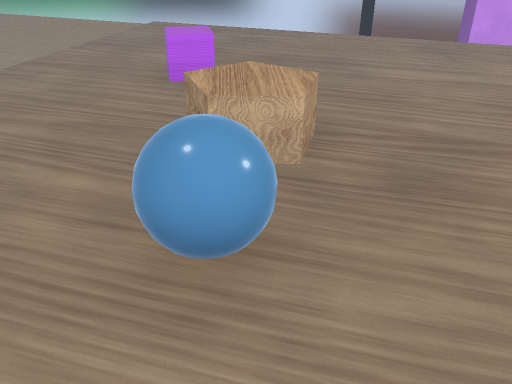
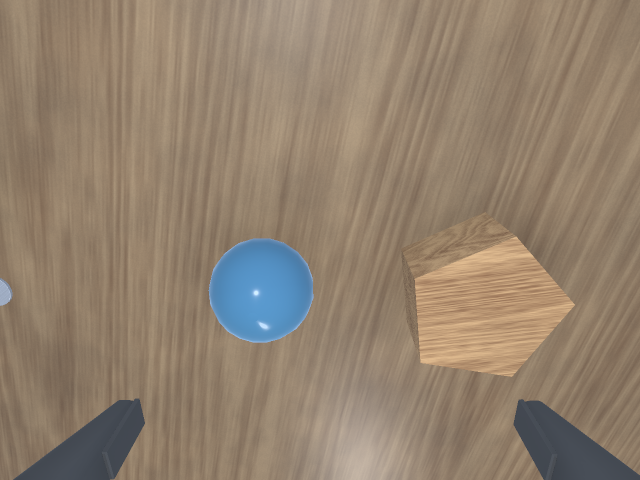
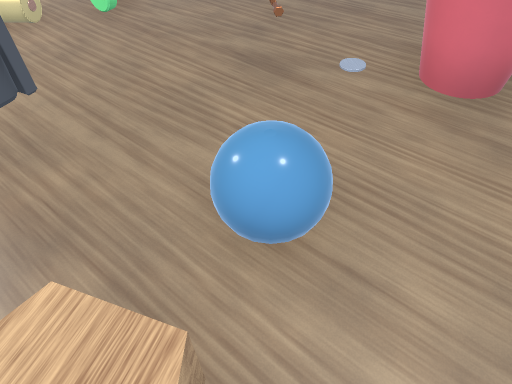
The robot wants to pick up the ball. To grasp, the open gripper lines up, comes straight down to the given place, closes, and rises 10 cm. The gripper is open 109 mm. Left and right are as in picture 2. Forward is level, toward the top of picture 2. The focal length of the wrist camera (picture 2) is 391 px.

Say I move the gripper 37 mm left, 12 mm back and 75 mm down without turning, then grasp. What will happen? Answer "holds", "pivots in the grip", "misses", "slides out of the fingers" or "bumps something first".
slides out of the fingers

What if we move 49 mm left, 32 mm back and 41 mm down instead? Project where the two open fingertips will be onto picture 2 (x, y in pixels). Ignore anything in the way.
(84, 393) and (341, 393)

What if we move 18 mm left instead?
(84, 409) and (454, 410)
